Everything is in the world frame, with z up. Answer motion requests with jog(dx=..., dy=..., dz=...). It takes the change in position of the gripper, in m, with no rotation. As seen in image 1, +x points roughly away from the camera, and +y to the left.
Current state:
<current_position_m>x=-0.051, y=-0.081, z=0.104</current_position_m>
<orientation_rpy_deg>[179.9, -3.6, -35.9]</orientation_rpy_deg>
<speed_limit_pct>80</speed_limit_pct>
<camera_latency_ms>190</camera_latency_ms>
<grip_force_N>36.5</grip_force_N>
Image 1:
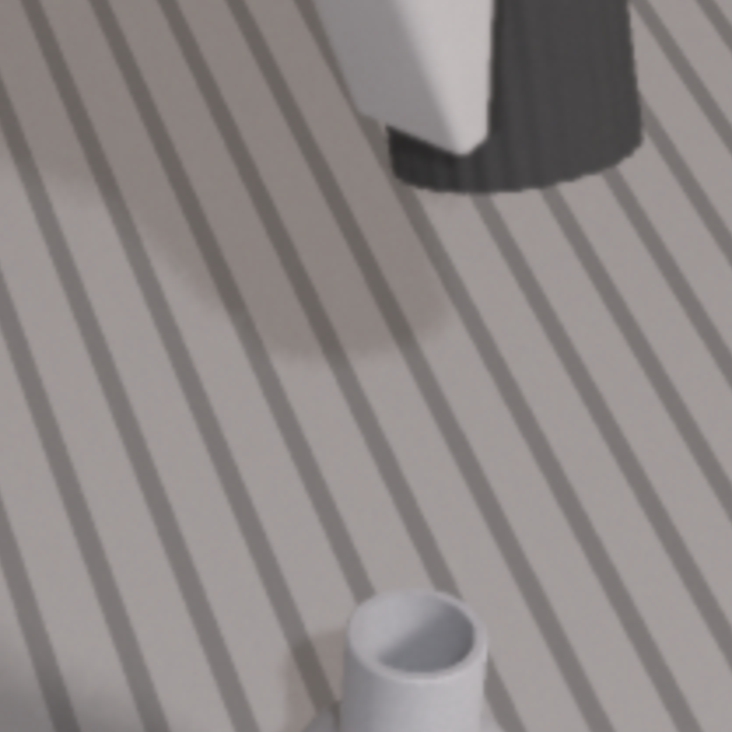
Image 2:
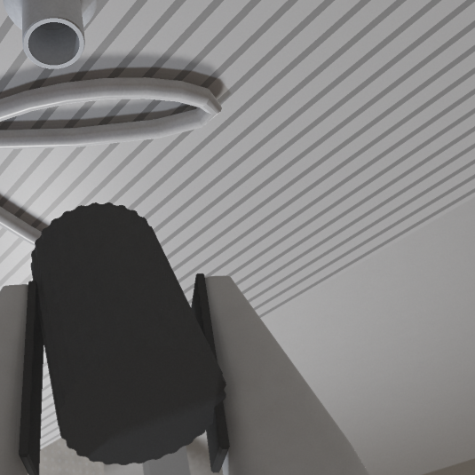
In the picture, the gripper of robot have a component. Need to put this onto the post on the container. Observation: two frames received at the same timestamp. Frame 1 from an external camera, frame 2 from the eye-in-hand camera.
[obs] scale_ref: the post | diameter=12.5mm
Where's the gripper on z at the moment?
0.104
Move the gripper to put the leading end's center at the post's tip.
jog(dx=-0.001, dy=0.005, dz=-0.050)
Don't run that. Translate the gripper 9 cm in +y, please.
jog(dx=0.000, dy=0.090, dz=0.000)
